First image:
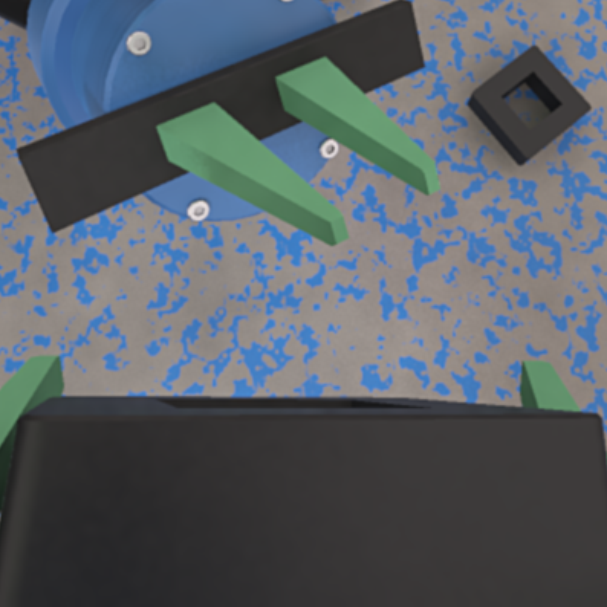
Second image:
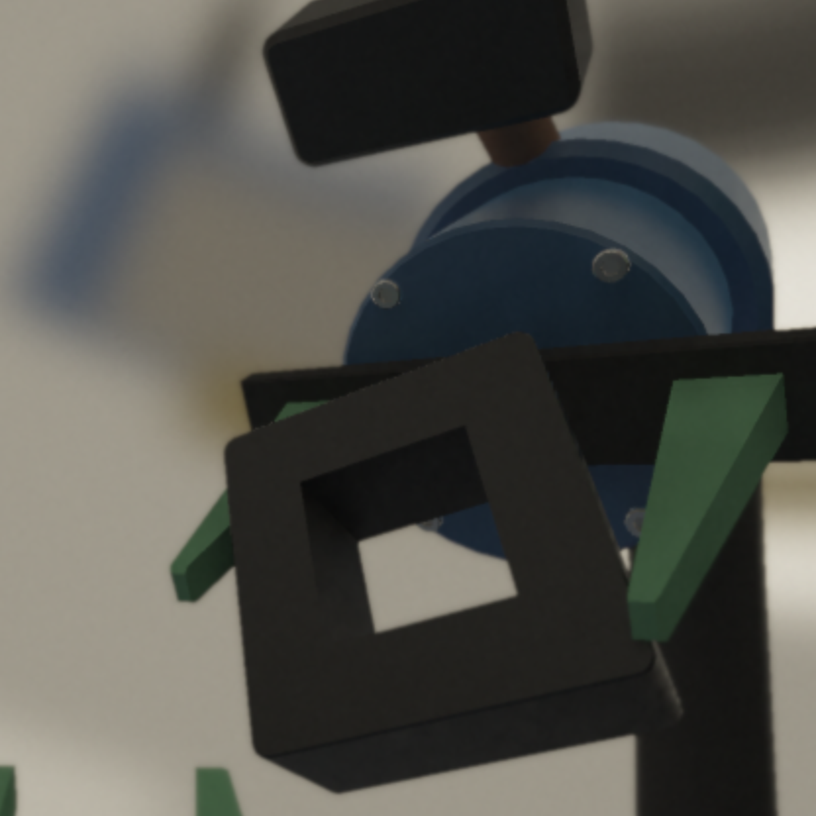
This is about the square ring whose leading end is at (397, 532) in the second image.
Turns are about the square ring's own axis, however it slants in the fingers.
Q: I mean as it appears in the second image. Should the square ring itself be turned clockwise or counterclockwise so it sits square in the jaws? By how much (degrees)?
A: 20° clockwise
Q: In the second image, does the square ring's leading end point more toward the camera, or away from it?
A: Toward
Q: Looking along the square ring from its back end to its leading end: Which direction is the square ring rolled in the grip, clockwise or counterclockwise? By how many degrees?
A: 20° clockwise
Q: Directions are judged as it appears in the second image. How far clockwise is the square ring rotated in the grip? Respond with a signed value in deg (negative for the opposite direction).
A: -20
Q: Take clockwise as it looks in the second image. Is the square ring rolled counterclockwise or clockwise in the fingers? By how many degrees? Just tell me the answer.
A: 20° counterclockwise
